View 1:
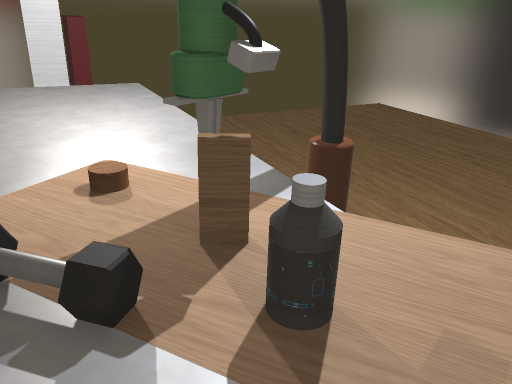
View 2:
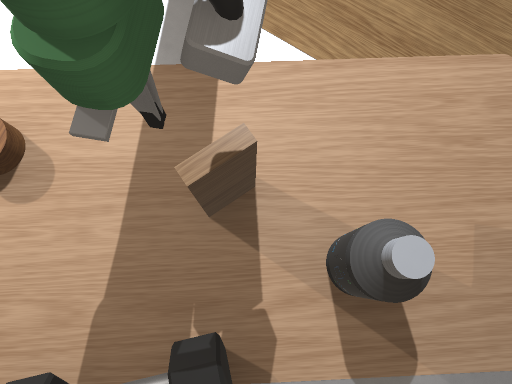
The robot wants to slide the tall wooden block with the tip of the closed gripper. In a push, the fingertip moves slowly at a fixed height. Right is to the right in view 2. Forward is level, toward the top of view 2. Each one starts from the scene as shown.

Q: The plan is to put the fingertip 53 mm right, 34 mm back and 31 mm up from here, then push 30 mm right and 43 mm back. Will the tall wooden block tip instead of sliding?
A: Yes

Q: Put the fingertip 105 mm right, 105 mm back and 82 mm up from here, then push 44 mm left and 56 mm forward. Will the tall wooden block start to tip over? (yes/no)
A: yes
